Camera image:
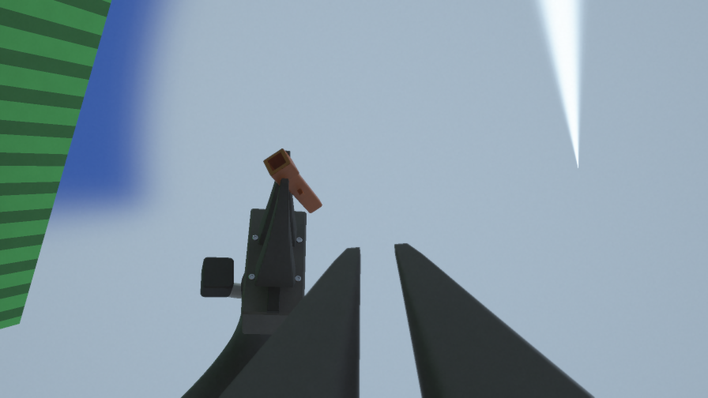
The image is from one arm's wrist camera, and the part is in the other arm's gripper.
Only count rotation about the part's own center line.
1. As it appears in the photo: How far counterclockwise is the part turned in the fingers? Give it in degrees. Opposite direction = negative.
26
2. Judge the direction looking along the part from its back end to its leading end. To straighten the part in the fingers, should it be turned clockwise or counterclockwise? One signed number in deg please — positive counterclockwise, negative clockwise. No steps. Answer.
26
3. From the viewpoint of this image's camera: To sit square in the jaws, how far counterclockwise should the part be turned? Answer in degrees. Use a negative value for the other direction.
-26
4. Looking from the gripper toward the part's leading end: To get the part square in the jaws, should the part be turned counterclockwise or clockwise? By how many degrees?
26 degrees counterclockwise
